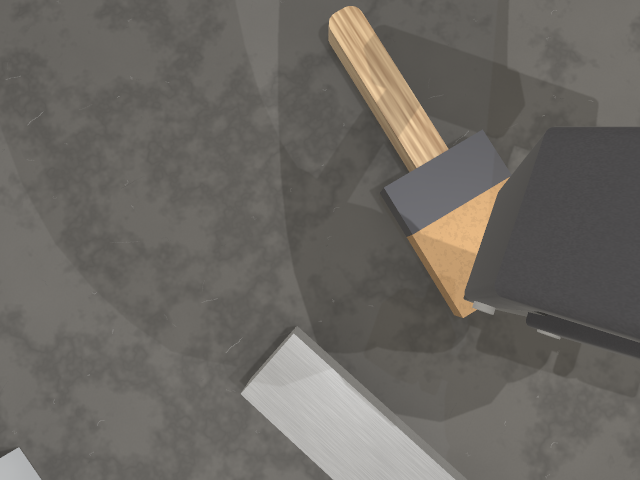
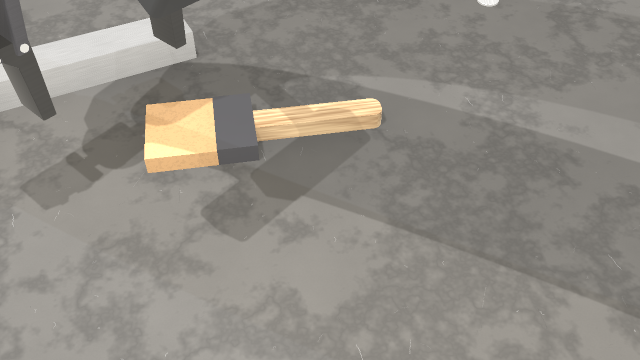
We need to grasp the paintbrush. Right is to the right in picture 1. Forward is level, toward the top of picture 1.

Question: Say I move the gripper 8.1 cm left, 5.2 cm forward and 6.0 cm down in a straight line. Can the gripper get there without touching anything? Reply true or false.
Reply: false
